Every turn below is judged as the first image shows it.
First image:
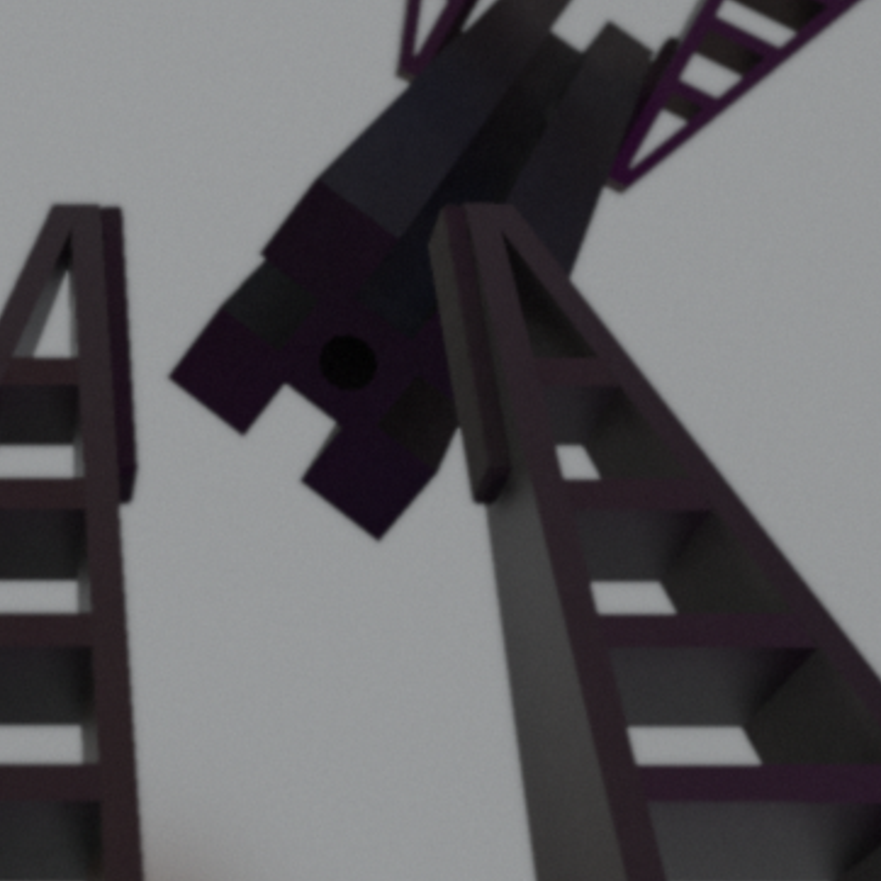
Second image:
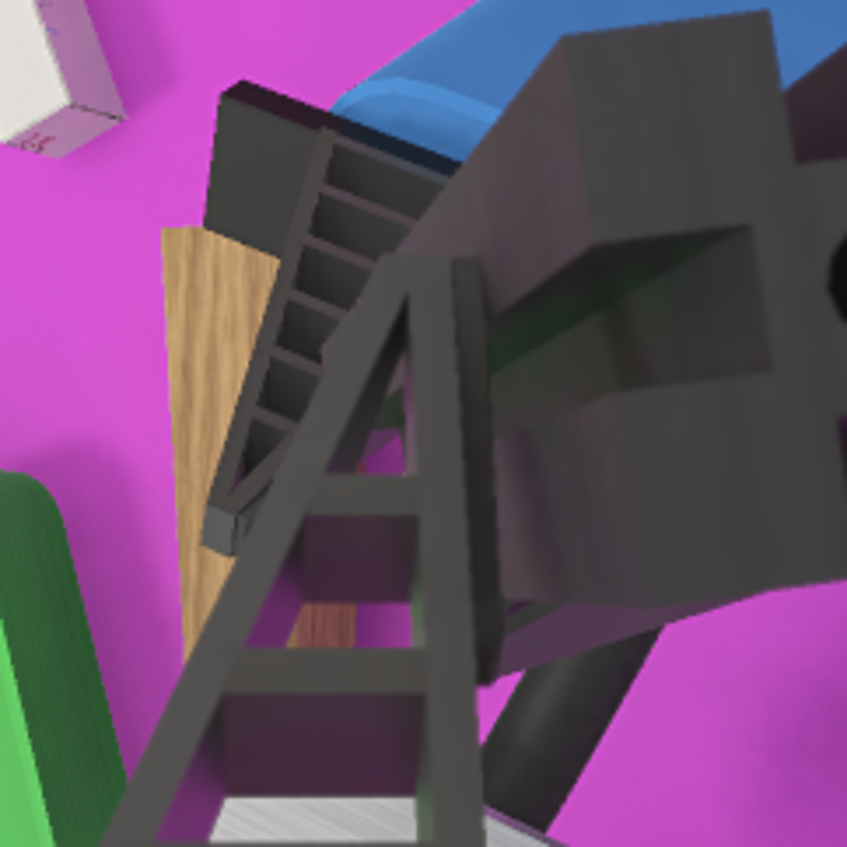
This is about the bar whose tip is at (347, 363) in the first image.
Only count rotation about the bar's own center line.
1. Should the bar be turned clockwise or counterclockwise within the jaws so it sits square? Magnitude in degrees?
Counterclockwise, 7.8°

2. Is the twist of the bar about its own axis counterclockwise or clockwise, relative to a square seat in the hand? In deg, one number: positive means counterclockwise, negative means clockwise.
-7.8
